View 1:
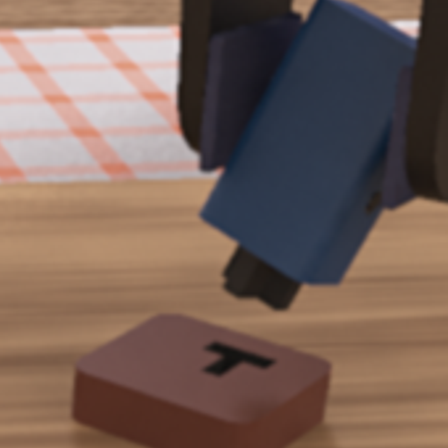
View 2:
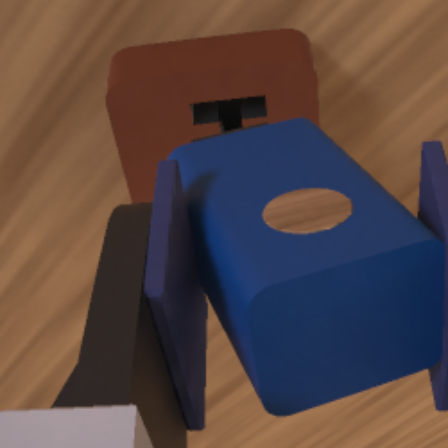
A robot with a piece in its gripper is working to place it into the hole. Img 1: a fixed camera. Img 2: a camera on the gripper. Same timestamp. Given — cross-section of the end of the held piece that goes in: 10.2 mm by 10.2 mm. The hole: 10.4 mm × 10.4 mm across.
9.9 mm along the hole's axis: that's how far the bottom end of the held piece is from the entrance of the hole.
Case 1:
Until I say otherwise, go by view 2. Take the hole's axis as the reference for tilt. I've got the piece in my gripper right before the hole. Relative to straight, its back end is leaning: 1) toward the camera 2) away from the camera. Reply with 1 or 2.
1
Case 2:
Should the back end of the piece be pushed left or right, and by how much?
Left, 14.4°
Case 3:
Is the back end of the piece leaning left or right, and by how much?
Right, 14.4°
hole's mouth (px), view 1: (228, 362)
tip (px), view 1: (244, 293)
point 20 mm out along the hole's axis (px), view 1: (246, 229)
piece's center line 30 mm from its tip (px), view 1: (354, 99)
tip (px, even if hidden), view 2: (233, 165)
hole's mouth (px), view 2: (231, 128)
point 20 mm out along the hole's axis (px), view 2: (238, 231)
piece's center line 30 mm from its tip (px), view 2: (316, 277)
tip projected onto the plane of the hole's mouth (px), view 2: (230, 117)
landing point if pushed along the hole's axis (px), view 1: (235, 357)
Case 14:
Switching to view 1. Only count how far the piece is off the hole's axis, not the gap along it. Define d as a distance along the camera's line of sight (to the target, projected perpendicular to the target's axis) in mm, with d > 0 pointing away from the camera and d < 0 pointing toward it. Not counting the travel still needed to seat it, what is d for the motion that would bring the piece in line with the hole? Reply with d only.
-2
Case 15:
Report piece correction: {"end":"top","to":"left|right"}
{"end":"top","to":"left"}
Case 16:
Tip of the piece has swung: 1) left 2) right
1
